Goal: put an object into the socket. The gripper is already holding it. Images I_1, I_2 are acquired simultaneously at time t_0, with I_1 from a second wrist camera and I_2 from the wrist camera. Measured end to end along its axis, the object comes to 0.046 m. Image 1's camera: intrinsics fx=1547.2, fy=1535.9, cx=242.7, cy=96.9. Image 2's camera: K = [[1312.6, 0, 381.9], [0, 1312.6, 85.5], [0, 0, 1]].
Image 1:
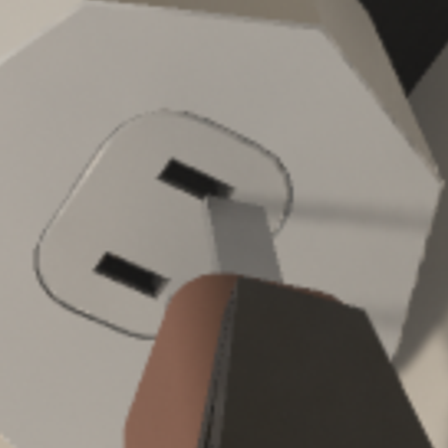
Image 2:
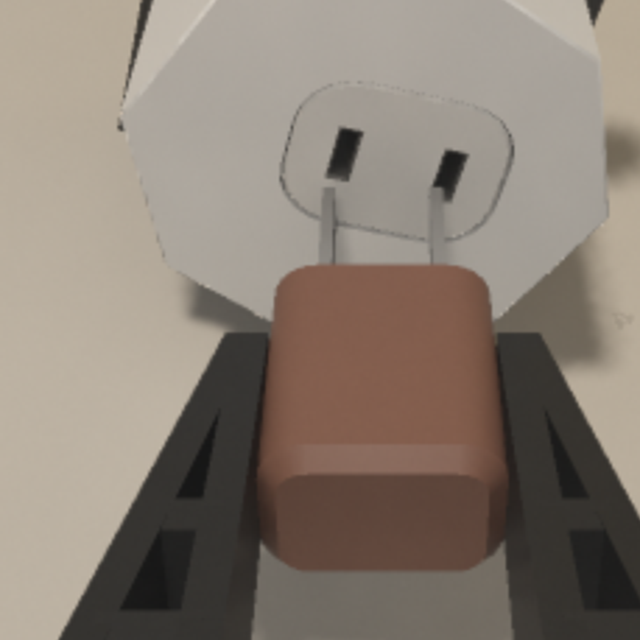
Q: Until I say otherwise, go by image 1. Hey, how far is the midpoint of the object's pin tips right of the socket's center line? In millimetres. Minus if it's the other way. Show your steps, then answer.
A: Tip at (213, 255), socket at (163, 230)
Gap along the axis ≈ 0.2 mm
Pushed straight in, it lands at (213, 254)
Its miss has a component of 45.3 px right
Scale that way ≈ 9.79 px/mm
Offset = 45.3 / 9.79 = 4.6 mm
Final answer: 4.6
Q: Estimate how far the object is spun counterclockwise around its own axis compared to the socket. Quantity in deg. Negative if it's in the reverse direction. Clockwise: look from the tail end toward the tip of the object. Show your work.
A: Across its tip, its midline runs from (184, 249) to (242, 261)
Matched to the socket, that would run from (187, 243) to (239, 267)
So it's rolled about 15° counterclockwise
Final answer: 15
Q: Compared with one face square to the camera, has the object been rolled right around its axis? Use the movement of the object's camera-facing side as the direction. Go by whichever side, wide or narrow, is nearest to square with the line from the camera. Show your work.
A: Across its tip, its midline runs from (184, 249) to (242, 261)
Square to the camera, that would run from (183, 260) to (243, 249)
So it's rolled about 26° right
Final answer: Yes
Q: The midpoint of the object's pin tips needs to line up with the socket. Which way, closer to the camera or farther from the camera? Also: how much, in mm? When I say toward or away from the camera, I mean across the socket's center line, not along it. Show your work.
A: Image 1: tip at (213, 255), socket at (163, 230)
Image 2: tip at (382, 205), socket at (396, 165)
Let g be the gap along the axis, d the offset away from image 1's camera, and s the offset to the right in image 1
s ≈ 4.6 mm
In image 1 it looks 3.3 mm out along the axis: 0.55 g + 0.83 d - 0.02 s = 3.3
In image 2 it looks -1.8 mm across the axis (right is positive): -0.92 d + 0.4 s = -1.8
Solving: g = 0.2 mm, d = 4.0 mm
Final answer: Closer, 4.0 mm
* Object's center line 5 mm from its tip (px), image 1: (218, 283)
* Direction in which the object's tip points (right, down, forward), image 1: [-0.12, -0.47, 0.87]
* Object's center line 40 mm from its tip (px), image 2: (382, 469)
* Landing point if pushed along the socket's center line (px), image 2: (382, 204)
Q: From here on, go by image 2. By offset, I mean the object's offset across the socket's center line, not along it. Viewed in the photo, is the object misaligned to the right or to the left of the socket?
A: Left
